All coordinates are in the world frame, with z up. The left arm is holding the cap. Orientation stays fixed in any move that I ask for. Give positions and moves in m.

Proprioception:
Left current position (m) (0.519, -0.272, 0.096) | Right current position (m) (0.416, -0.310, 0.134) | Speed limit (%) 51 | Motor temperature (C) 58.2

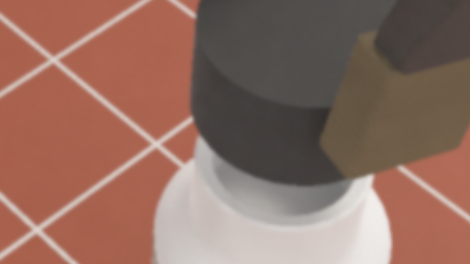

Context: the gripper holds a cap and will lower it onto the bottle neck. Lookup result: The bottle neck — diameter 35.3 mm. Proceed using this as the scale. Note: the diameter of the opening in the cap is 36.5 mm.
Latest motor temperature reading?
58.2 C

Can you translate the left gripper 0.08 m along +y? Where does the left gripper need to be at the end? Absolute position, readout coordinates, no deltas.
(0.519, -0.192, 0.096)

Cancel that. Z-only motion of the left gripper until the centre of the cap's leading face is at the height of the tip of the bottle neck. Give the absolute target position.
(0.519, -0.272, 0.081)
